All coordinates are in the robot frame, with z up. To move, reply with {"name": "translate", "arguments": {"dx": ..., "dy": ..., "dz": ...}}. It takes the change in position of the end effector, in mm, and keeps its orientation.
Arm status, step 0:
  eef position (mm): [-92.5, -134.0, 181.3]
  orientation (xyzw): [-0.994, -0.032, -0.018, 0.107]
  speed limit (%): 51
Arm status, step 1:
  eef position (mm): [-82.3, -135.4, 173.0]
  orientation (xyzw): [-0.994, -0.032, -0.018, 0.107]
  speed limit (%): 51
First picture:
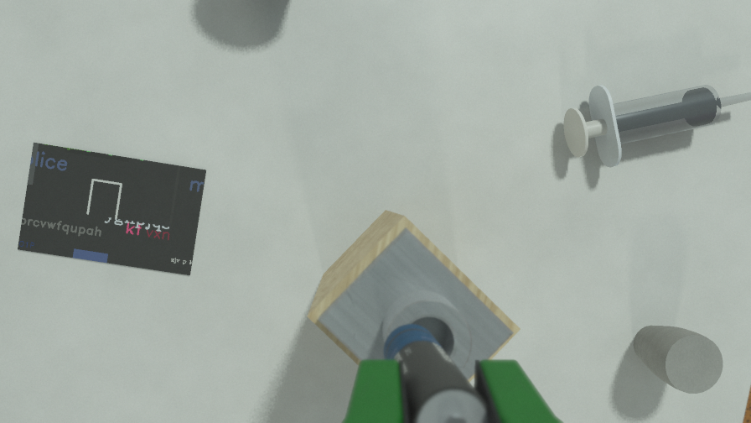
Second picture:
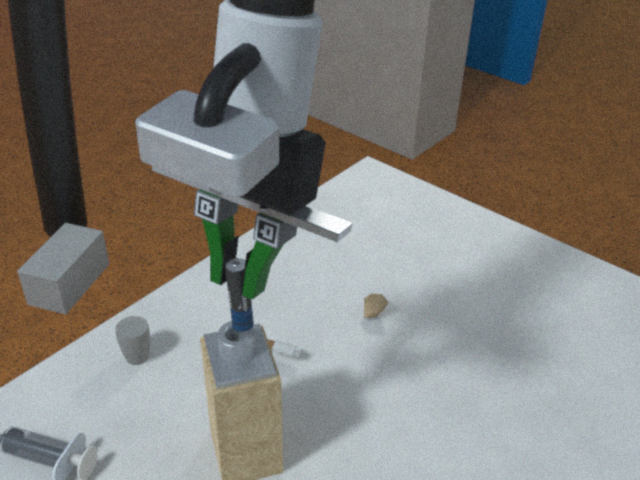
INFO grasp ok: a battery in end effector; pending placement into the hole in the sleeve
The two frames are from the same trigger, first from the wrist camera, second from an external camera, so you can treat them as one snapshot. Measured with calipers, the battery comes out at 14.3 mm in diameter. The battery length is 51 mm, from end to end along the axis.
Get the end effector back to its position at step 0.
{"name": "translate", "arguments": {"dx": -10.2, "dy": 1.4, "dz": 8.3}}
